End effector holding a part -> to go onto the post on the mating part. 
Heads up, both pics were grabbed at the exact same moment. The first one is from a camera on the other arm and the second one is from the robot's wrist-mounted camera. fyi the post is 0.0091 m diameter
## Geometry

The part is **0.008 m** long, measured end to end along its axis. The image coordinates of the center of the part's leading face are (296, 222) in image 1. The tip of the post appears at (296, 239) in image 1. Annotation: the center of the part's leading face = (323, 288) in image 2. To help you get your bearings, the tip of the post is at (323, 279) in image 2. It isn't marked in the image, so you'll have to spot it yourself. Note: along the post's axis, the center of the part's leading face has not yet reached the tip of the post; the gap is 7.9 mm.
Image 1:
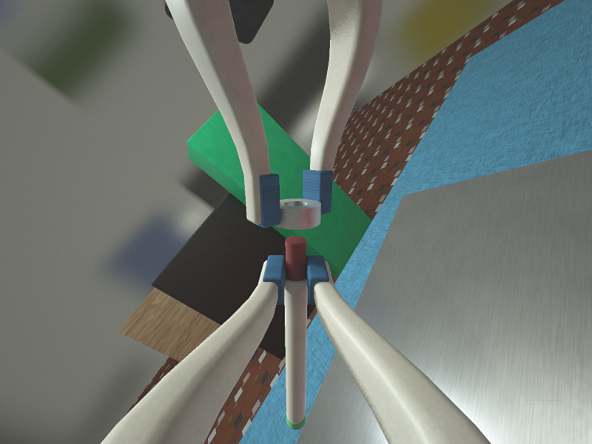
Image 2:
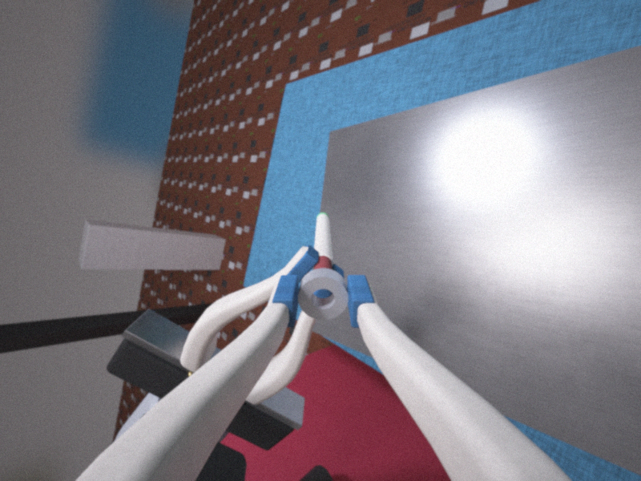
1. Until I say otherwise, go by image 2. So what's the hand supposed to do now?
It's lined up and straight, so push it straight on.

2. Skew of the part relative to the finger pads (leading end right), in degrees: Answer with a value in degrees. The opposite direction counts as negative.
0
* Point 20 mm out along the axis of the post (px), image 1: (296, 193)
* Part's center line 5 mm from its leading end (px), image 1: (296, 210)
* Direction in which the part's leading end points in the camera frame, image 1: [0.00, 0.96, 0.30]
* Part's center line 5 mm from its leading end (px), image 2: (323, 295)
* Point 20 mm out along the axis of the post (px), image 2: (323, 305)
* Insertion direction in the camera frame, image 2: [0.01, -0.34, 0.94]
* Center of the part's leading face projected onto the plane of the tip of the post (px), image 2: (323, 279)
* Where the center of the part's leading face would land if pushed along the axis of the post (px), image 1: (296, 239)
